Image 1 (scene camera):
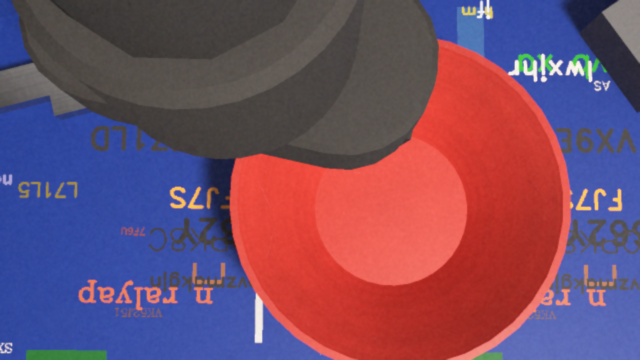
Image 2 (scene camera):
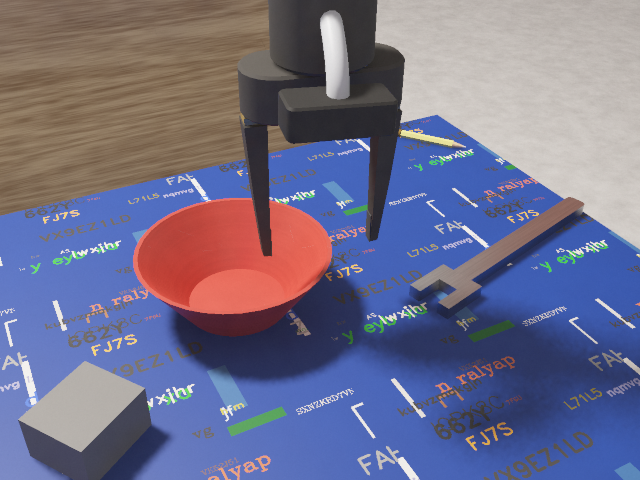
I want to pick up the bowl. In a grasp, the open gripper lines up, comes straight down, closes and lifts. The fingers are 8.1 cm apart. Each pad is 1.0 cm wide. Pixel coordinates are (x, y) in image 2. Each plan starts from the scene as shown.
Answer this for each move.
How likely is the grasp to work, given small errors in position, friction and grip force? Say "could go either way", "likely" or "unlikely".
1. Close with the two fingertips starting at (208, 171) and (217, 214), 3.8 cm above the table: unlikely
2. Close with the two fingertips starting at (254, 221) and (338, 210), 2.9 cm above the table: unlikely
